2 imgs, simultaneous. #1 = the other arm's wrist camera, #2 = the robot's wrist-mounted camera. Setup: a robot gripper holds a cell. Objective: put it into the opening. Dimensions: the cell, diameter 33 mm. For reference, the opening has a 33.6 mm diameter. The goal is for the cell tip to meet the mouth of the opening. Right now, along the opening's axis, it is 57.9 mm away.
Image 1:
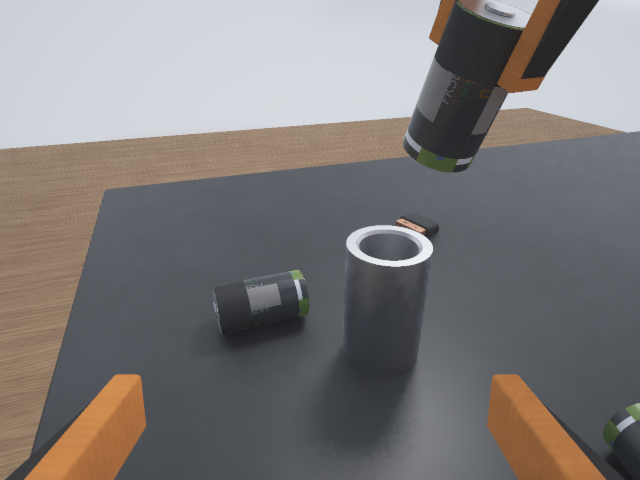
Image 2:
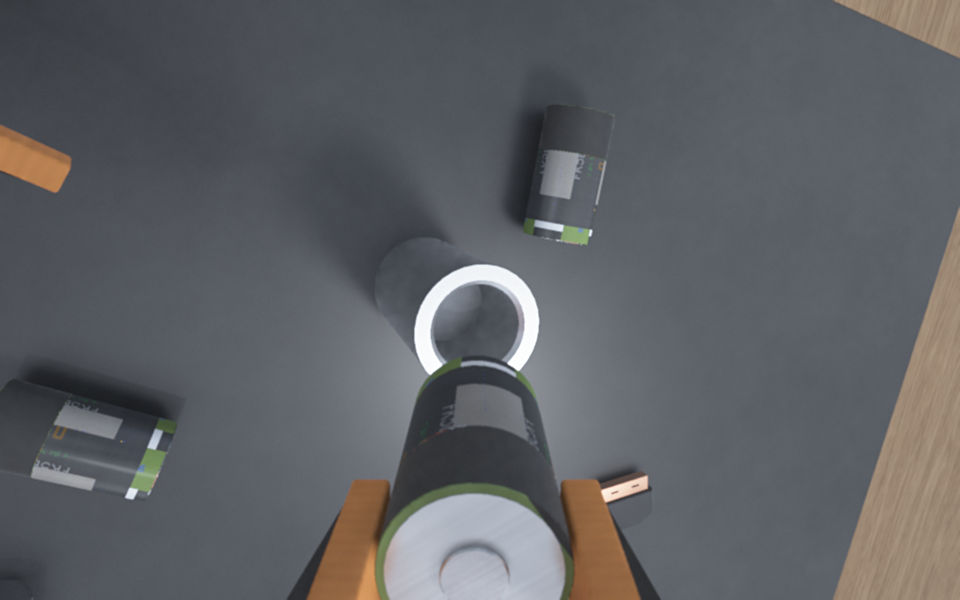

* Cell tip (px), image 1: (436, 151)
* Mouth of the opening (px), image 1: (389, 244)
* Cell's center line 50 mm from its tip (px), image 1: (485, 42)
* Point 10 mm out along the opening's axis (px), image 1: (390, 228)
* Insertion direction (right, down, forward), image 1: [0.00, 0.88, 0.47]
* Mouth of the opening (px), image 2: (479, 329)
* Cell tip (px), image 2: (476, 413)
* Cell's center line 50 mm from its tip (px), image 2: (475, 532)
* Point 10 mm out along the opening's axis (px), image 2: (488, 337)
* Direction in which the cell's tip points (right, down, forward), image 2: [0.00, -0.23, 0.97]
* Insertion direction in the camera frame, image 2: [-0.35, -0.21, 0.91]
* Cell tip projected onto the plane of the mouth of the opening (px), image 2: (421, 348)
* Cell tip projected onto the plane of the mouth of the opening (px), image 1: (422, 258)
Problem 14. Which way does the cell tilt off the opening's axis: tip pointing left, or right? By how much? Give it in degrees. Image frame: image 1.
Left, 14 degrees
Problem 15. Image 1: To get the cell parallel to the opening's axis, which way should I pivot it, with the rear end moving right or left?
Left
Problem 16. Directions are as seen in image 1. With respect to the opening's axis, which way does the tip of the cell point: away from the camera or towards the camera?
Away
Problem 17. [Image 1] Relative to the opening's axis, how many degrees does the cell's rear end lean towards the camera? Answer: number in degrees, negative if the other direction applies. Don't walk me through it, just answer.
15
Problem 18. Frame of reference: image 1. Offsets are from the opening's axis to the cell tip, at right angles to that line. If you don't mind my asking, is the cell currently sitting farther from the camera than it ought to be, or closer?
closer
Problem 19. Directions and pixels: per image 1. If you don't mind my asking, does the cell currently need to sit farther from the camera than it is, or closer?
farther
